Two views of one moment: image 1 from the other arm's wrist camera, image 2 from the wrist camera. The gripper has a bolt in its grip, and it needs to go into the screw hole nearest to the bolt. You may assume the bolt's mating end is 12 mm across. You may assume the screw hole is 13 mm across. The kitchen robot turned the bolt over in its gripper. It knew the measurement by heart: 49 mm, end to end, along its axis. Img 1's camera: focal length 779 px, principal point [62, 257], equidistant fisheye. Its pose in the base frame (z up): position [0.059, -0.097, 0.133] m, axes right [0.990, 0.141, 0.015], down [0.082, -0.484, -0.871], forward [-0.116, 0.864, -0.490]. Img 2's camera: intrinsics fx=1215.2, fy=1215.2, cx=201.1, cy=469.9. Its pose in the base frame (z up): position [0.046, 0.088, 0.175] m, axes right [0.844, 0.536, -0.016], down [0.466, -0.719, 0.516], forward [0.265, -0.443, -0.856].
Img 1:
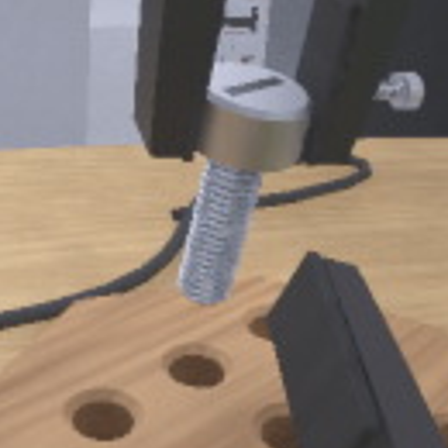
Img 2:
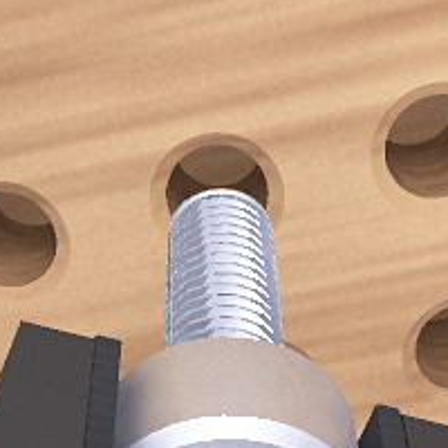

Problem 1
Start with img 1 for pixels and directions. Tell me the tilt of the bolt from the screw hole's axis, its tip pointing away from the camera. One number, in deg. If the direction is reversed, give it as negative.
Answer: 7.1
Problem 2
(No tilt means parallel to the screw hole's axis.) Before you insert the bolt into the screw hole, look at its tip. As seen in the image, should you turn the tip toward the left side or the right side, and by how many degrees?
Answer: The right side, 6.5 degrees
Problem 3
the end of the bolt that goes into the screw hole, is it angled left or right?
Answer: left
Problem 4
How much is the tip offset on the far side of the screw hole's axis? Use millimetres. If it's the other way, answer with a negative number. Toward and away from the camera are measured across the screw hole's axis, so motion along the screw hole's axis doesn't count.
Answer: 2
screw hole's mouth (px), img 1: [198, 364]
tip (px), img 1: [203, 288]
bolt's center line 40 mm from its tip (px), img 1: [245, 126]
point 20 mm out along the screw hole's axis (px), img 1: [208, 289]
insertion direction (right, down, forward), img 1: [-0.01, 0.87, 0.49]
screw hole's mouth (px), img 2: [217, 200]
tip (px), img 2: [220, 234]
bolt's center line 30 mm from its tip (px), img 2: [224, 397]
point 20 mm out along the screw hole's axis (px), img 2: [216, 258]
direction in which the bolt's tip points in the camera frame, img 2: [0.00, -0.65, 0.76]
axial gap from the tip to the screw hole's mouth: 19 mm
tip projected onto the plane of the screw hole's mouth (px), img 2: [221, 181]
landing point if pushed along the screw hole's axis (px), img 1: [194, 358]
